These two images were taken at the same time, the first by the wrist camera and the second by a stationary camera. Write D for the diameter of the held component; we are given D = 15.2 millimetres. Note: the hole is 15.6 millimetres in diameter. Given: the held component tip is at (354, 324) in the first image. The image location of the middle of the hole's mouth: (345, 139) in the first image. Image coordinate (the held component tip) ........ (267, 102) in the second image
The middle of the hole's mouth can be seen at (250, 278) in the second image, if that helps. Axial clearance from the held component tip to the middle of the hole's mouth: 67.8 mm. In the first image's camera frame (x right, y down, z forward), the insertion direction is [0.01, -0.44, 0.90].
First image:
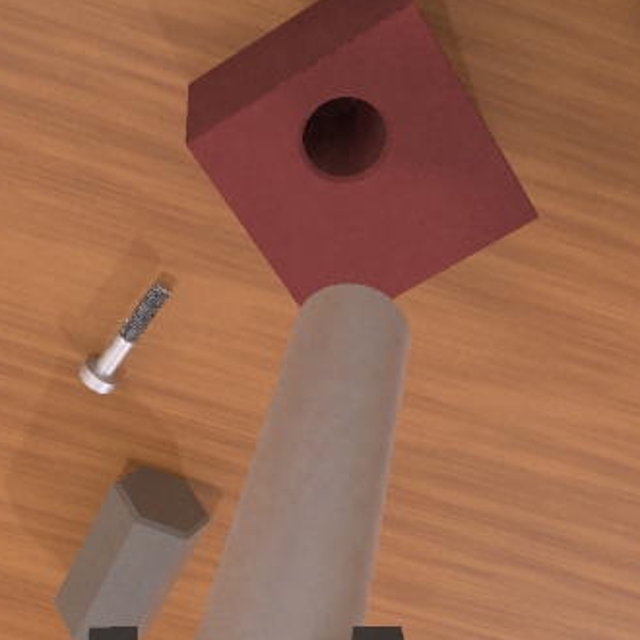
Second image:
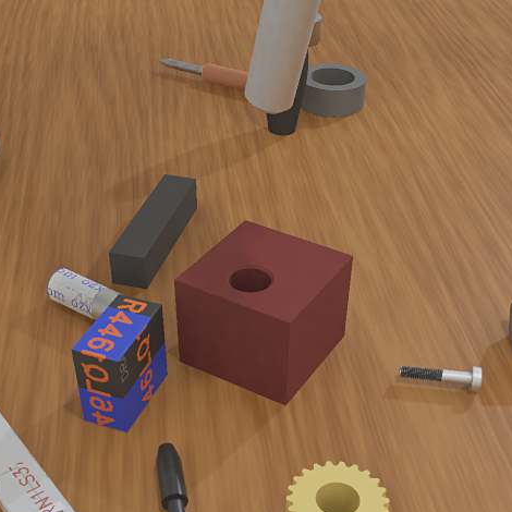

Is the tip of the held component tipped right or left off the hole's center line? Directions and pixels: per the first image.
right

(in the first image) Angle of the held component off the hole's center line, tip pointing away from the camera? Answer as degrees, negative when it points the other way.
-1

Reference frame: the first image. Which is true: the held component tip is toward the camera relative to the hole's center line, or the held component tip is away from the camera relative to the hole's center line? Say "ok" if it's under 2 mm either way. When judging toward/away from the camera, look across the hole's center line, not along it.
ok

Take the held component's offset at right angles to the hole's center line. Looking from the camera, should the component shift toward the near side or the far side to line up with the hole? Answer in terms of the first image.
Near side
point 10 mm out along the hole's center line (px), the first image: (351, 157)
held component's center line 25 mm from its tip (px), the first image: (326, 441)
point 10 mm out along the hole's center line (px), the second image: (250, 254)
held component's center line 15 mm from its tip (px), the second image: (278, 57)
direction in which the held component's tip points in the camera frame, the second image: [-0.21, 0.60, 0.77]
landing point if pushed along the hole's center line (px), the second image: (263, 284)
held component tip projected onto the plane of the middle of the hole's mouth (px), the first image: (313, 152)

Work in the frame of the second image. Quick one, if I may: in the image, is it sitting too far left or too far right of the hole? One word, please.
right

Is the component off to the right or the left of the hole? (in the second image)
It's off to the right.
